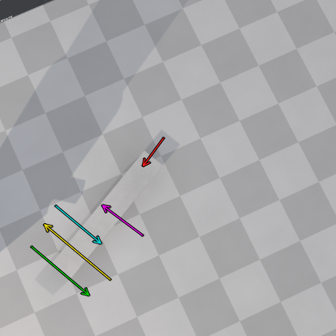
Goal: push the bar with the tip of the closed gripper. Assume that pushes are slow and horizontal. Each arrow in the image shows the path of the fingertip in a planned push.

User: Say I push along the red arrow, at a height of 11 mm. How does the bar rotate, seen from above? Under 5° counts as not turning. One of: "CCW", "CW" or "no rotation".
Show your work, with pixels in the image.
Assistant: The push goes from [163, 138] to [143, 165].
In the image, it goes mostly down.
The center of mass is at [107, 214].
The push's line passes through the center of mass.
Pushing down, through the center of mass, slides it with almost no turn.
Answer: no rotation
